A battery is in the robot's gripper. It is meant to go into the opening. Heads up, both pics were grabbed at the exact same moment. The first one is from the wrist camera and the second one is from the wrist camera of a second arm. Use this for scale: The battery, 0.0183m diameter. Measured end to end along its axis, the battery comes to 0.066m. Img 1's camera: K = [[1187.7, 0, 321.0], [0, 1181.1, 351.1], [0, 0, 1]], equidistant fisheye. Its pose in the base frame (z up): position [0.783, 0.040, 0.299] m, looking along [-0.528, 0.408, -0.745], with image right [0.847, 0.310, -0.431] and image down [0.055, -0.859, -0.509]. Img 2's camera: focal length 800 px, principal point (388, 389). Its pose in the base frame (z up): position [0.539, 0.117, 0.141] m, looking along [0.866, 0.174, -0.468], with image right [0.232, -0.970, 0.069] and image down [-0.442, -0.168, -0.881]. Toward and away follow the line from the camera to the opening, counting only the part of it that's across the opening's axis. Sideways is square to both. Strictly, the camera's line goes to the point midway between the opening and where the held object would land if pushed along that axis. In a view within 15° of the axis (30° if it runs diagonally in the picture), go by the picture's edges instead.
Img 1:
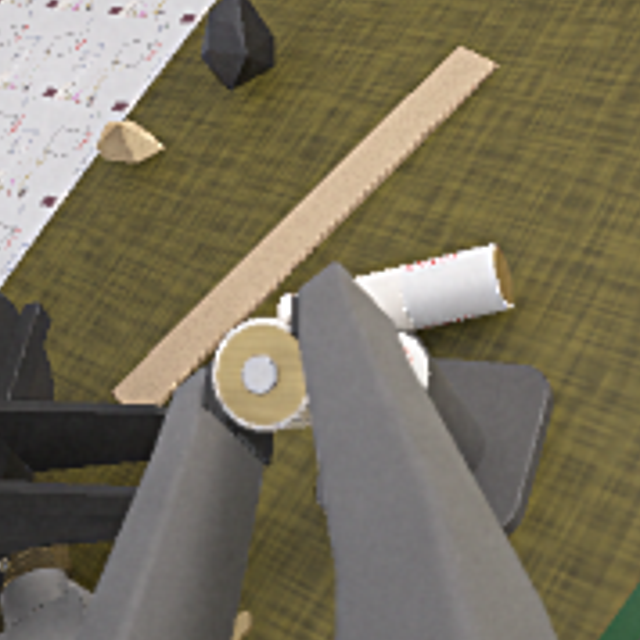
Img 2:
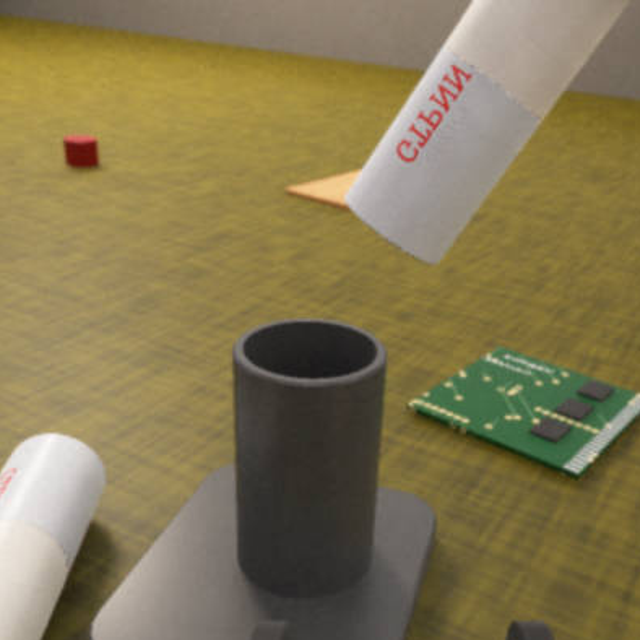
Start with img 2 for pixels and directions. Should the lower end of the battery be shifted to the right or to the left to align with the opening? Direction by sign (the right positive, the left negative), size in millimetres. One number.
-11.8
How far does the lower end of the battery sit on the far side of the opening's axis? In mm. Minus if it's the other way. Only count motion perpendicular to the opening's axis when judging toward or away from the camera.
10.3
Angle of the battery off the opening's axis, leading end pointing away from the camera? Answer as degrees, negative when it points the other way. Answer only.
-3.6
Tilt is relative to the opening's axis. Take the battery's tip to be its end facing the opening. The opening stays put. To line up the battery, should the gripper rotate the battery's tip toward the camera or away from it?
Rotate the tip 3.6° away from the camera.
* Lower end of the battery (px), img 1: (388, 373)
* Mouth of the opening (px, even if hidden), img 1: (377, 371)
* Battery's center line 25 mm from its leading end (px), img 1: (347, 373)
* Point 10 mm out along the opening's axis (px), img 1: (360, 350)
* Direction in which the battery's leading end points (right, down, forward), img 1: [0.36, 0.01, 0.93]
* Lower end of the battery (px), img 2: (390, 231)
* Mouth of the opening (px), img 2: (310, 348)
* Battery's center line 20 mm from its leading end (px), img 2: (465, 124)
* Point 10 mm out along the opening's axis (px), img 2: (312, 288)
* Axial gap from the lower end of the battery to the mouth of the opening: 16.6 mm
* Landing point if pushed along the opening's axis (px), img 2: (383, 326)
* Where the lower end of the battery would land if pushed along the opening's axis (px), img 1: (416, 409)
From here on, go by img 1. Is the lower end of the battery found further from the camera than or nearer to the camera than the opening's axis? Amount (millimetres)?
15.6 mm nearer
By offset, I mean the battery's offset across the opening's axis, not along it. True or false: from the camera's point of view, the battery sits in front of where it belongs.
True
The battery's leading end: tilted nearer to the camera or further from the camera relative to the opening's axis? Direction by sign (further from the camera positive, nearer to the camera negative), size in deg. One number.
27.7
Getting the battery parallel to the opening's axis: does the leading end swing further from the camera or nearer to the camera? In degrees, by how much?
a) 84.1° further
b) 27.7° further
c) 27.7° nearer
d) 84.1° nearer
c
